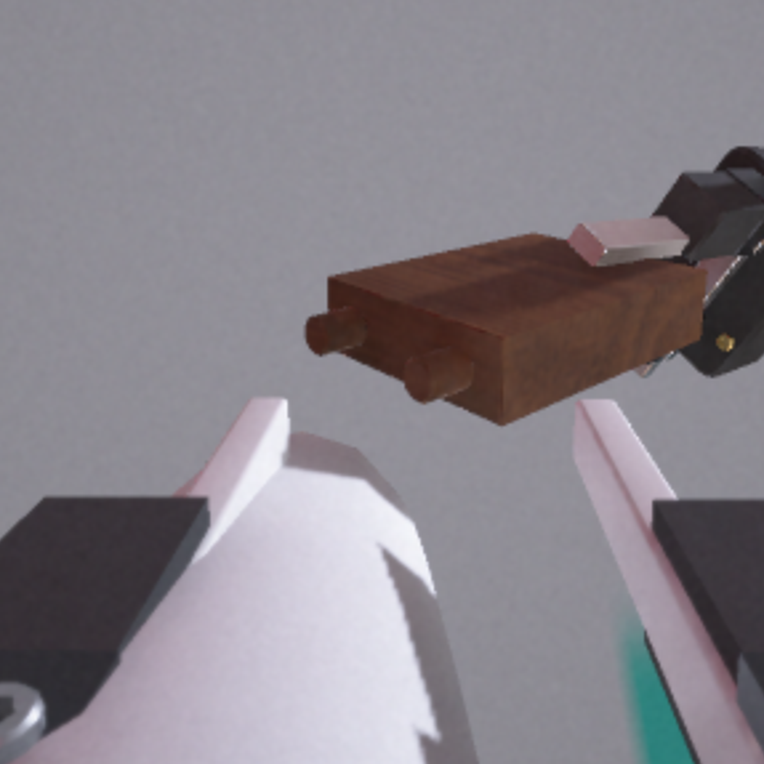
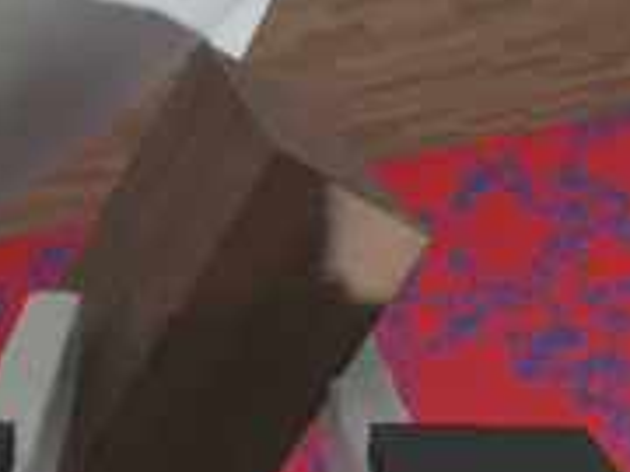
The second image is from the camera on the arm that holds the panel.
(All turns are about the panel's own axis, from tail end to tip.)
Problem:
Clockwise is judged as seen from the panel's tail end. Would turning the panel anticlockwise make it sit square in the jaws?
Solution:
yes
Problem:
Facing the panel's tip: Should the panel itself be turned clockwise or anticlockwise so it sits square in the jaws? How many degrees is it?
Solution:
clockwise, 30°
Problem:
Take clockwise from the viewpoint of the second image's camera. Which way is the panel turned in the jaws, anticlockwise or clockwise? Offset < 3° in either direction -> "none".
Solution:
clockwise
